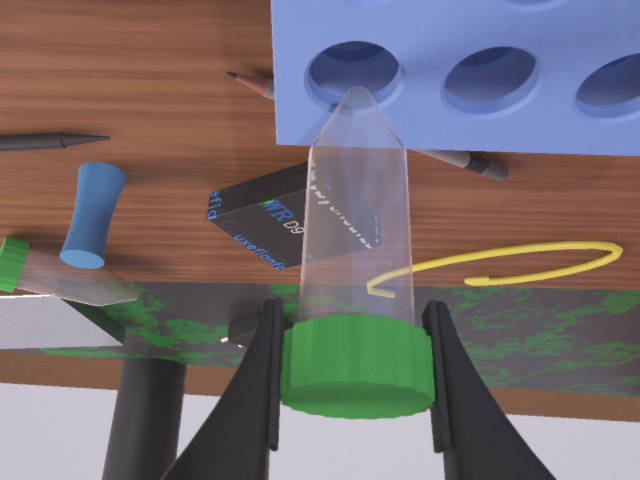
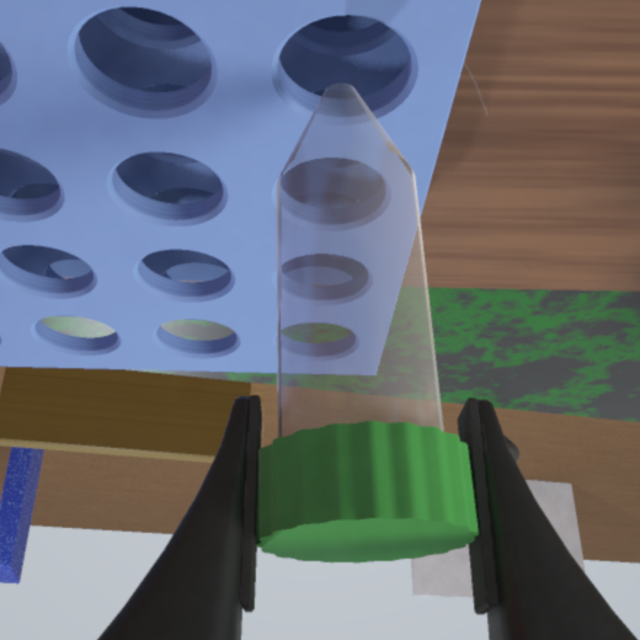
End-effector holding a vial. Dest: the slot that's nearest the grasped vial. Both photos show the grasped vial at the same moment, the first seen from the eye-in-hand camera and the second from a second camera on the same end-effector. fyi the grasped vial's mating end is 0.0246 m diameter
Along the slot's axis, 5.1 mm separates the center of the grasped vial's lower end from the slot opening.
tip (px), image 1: (357, 94)
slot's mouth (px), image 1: (354, 81)
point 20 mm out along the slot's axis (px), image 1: (356, 137)
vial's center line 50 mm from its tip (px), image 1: (356, 255)
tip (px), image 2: (340, 94)
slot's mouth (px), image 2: (344, 74)
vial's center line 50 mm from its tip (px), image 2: (354, 330)
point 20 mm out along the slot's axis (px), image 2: (345, 155)
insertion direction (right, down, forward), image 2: [0.01, -0.87, 0.48]
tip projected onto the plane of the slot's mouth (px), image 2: (339, 75)
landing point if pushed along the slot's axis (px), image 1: (357, 80)

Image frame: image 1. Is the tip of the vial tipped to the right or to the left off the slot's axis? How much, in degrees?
right, 2 degrees

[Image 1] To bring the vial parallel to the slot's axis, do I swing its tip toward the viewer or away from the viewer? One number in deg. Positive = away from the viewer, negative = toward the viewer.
-1

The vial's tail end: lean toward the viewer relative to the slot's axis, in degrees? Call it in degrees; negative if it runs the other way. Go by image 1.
1

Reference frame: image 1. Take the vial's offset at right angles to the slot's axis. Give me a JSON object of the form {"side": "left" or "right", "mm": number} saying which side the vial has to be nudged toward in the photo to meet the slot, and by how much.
{"side": "left", "mm": 0.9}
